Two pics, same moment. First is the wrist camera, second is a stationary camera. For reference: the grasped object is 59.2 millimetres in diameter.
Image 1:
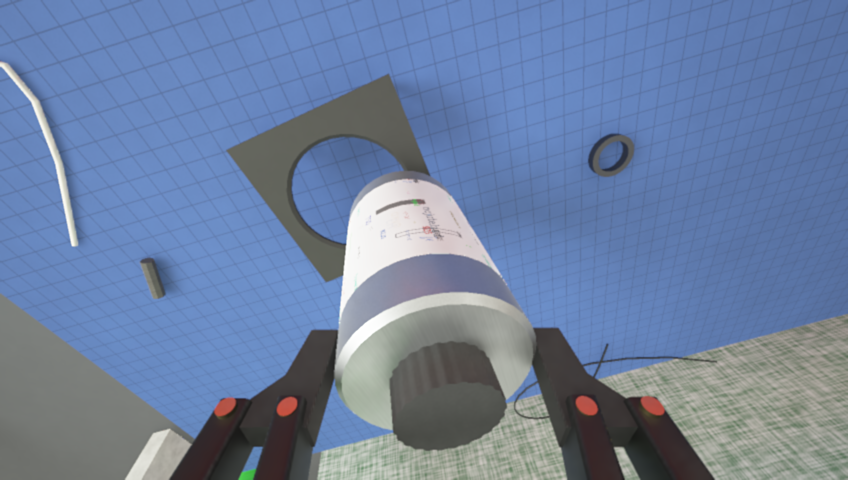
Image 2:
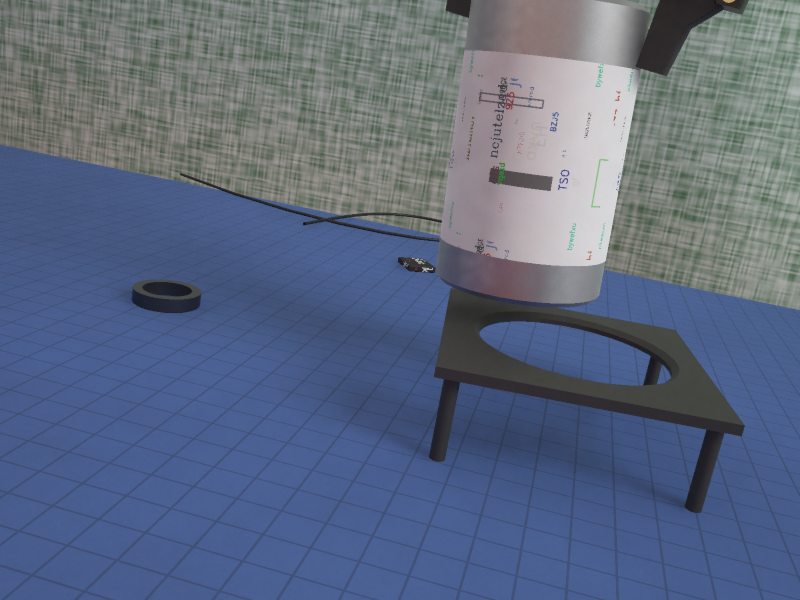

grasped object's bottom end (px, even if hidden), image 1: (404, 221)
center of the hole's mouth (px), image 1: (352, 197)
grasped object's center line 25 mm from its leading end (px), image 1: (409, 244)
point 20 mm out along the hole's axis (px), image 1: (348, 213)
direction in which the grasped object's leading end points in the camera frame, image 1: [-0.16, -0.50, 0.85]
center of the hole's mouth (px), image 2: (575, 344)
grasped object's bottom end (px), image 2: (515, 285)
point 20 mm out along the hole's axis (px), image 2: (588, 288)
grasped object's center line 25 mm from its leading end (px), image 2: (526, 217)
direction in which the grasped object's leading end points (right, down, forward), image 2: [-0.12, 0.96, 0.25]
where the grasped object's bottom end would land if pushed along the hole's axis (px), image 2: (509, 316)
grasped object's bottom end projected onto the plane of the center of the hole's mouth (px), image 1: (403, 212)
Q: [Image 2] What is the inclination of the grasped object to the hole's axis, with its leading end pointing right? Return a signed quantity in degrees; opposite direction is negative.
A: 3
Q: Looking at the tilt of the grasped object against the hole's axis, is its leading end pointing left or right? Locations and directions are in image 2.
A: right
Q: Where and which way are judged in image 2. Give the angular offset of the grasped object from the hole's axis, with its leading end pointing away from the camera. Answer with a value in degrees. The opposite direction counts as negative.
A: -1
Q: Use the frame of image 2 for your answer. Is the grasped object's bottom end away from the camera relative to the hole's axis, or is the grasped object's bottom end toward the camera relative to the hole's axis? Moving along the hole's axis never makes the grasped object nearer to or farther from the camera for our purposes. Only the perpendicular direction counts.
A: away
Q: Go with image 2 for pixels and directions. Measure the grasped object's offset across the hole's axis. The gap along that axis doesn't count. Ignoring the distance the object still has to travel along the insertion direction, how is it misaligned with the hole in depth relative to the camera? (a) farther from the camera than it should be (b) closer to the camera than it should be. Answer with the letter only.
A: a
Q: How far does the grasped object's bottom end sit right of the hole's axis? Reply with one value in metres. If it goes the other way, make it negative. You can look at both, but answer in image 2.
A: -0.0244
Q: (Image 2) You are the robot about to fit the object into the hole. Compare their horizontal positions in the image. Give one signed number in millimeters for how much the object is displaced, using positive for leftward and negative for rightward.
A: +24.4 mm
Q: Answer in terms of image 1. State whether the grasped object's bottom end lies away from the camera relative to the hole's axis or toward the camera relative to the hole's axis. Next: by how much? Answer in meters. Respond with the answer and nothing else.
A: 0.0075 m away
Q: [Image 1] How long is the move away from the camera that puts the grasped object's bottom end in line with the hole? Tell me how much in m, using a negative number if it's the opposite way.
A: -0.0075
